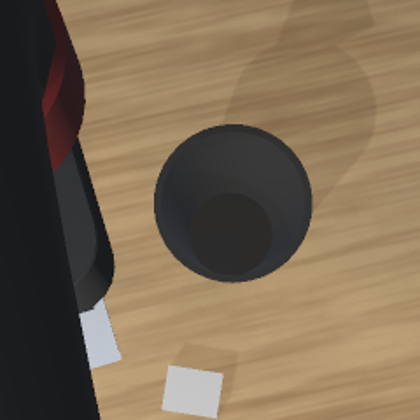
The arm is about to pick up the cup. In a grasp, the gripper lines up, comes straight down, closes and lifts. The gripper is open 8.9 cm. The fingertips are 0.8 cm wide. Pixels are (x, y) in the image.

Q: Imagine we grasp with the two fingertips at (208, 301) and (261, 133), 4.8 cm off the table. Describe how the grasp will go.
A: It's held firmly, and lifts cleanly.
